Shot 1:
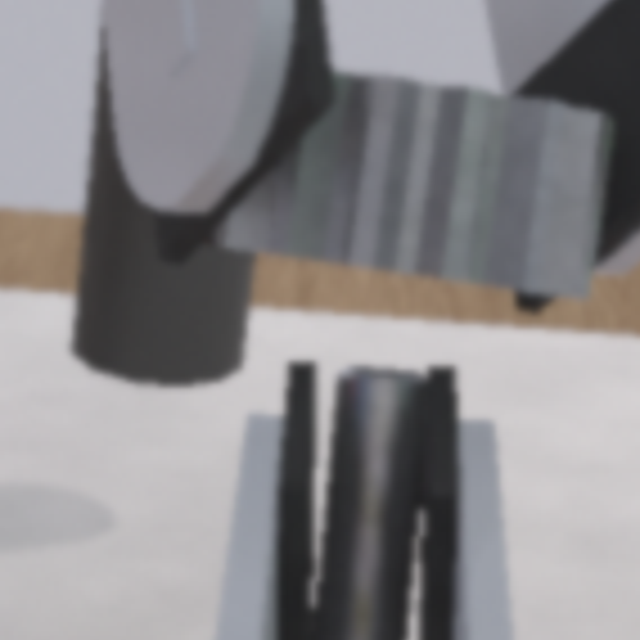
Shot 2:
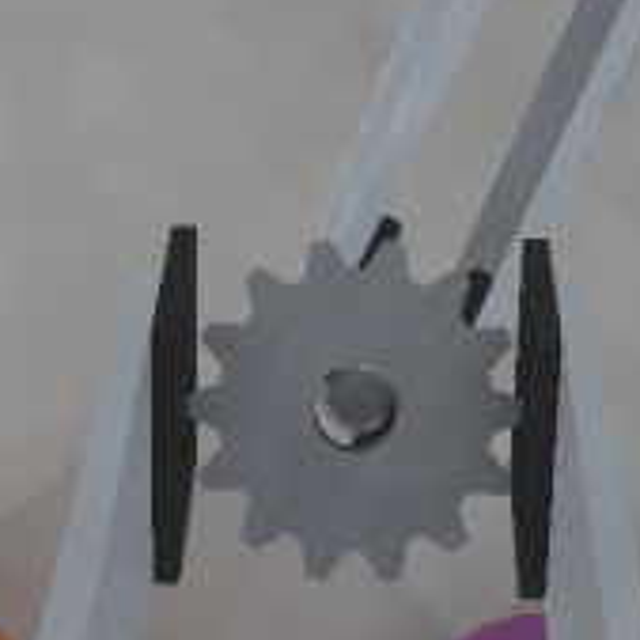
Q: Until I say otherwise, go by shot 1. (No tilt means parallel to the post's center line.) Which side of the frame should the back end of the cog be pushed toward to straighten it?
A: Left

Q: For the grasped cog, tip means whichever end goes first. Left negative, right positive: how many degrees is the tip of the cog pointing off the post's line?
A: -3°

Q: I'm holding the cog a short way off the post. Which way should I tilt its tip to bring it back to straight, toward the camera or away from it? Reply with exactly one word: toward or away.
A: toward
